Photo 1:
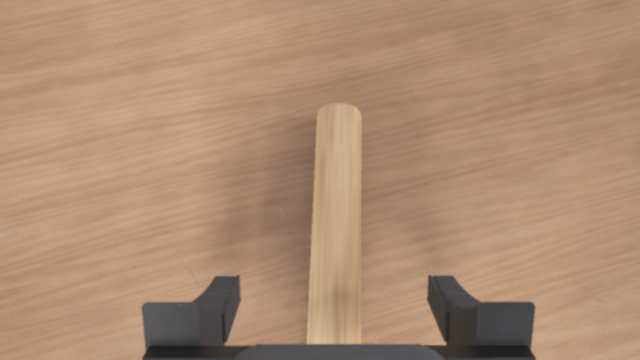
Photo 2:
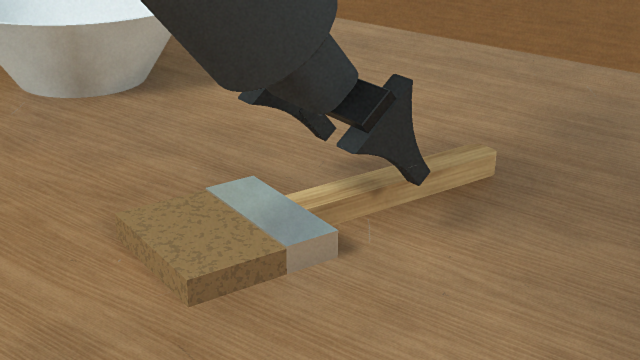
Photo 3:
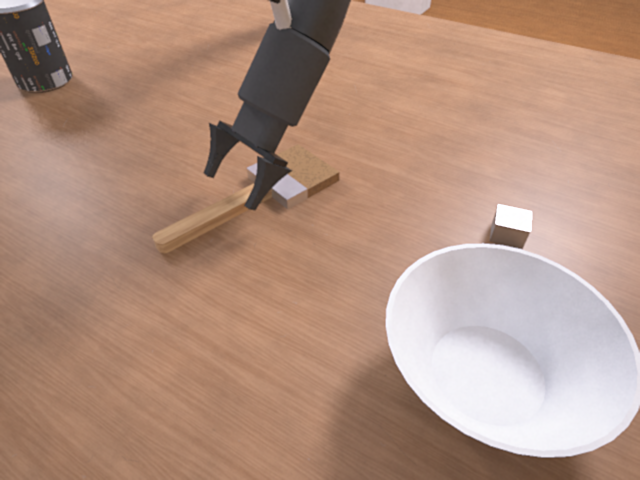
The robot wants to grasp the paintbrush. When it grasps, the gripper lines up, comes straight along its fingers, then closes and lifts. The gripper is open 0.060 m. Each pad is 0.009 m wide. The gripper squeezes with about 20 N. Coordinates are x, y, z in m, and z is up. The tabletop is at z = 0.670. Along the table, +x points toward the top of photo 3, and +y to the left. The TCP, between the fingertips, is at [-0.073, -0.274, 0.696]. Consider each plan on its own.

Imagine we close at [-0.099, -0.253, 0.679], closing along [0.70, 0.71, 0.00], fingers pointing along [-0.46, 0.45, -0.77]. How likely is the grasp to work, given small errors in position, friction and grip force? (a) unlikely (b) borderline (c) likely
c

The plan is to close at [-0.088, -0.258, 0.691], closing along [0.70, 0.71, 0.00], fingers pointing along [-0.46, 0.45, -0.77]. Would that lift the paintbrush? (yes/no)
no

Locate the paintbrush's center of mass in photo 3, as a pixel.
[267, 187]

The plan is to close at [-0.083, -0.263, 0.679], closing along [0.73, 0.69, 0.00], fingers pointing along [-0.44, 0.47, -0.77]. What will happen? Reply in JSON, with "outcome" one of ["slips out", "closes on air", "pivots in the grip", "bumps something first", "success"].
{"outcome": "success"}

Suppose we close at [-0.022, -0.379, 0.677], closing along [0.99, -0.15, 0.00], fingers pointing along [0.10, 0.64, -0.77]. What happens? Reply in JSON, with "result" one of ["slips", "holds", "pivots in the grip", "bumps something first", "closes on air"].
{"result": "slips"}

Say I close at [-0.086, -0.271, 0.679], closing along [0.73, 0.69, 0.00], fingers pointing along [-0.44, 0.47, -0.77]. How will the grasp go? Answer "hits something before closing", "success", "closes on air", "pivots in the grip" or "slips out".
success

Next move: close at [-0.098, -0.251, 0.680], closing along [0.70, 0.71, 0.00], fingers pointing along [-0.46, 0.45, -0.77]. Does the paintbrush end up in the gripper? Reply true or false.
true

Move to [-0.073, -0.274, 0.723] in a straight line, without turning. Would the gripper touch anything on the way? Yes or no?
No
